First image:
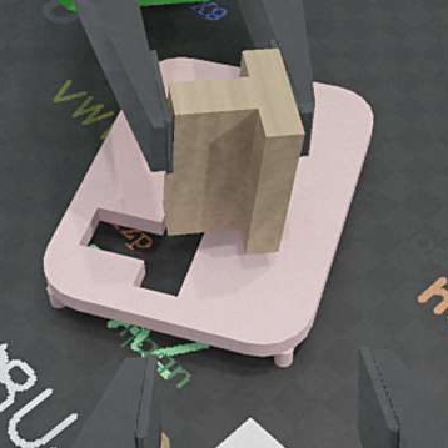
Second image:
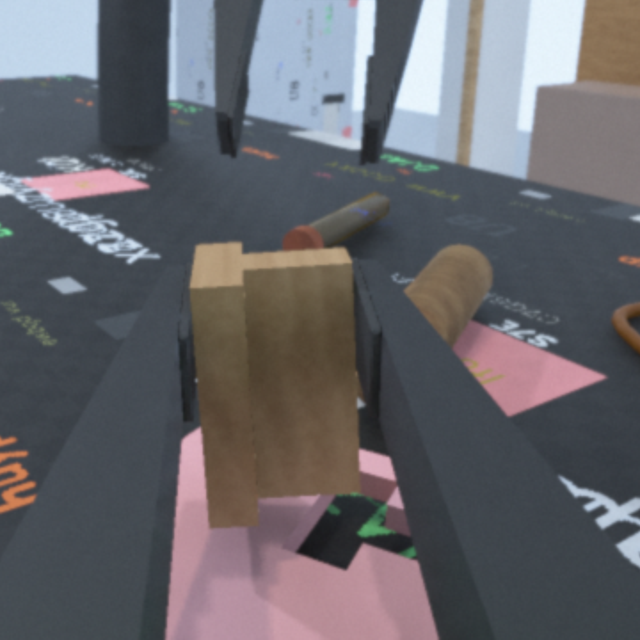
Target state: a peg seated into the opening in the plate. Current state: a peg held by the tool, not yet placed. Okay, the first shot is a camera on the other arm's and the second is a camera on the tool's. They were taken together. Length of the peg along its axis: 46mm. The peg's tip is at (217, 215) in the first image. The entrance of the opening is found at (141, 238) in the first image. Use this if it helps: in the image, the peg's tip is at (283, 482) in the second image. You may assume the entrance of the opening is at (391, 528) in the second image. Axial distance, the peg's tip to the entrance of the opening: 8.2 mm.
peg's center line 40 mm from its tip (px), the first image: (229, 112)
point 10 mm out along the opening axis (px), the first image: (139, 215)
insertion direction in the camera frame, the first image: [0.03, 0.58, 0.81]
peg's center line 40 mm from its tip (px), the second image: (272, 291)
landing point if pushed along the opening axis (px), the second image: (282, 518)
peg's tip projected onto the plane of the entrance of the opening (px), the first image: (217, 234)

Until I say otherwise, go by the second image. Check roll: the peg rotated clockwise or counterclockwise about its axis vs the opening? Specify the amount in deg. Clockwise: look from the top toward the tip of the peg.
counterclockwise, 28°

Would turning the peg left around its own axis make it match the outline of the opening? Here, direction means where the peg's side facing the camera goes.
yes

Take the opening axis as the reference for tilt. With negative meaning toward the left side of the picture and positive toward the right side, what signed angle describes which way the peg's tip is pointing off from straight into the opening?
+5°

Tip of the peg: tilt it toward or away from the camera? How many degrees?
Away, 2°

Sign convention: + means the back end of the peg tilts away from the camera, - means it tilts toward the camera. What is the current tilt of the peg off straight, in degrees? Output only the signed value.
+2
